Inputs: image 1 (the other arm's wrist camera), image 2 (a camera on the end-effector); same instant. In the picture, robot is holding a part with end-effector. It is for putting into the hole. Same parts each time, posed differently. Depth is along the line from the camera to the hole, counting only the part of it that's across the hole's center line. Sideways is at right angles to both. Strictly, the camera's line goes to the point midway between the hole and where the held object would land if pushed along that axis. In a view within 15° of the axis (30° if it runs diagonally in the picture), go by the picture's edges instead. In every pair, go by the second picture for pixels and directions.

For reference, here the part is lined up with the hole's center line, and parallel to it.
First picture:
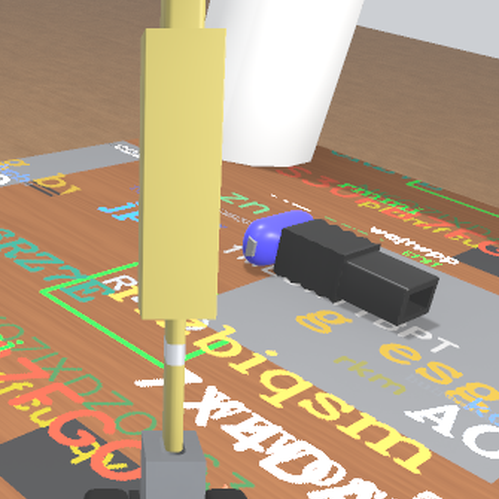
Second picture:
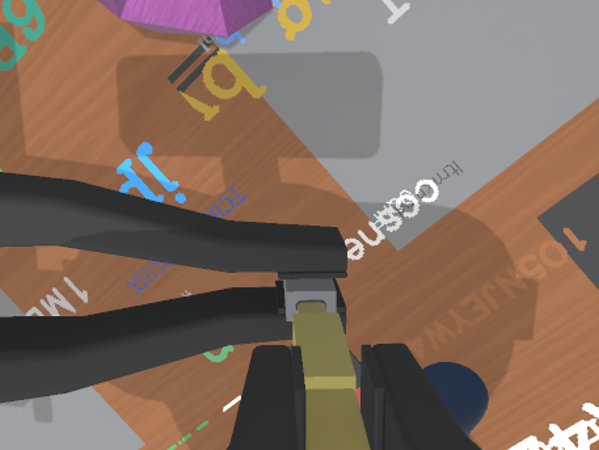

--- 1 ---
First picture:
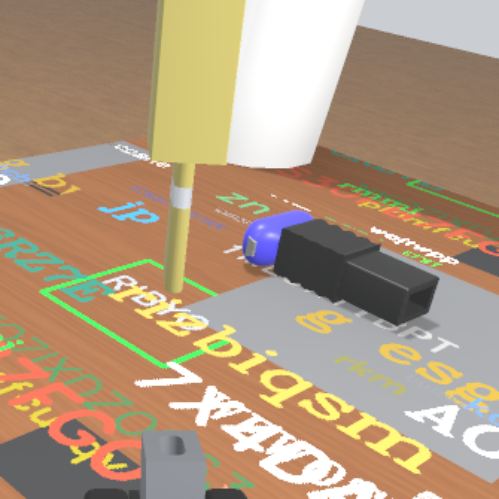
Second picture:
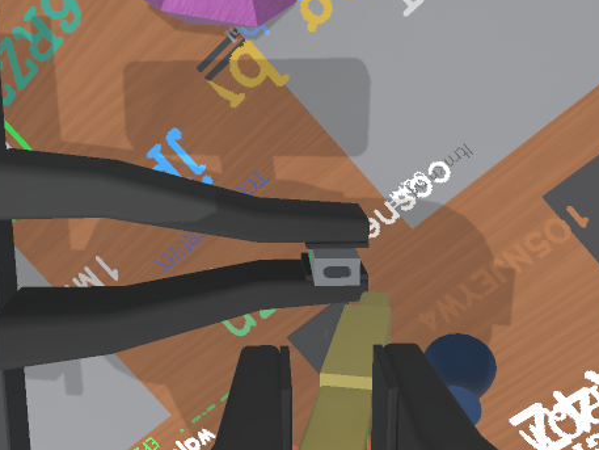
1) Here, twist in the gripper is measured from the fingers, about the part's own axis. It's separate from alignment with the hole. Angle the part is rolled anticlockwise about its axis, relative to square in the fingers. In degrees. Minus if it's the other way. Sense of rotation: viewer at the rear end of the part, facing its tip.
0
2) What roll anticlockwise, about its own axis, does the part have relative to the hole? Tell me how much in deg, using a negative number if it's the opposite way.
0
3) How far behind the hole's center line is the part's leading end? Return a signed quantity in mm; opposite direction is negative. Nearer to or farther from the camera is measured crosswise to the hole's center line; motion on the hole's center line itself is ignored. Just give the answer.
+2
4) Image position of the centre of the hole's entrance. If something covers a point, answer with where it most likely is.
(337, 272)
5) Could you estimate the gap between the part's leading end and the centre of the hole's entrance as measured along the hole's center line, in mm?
17 mm
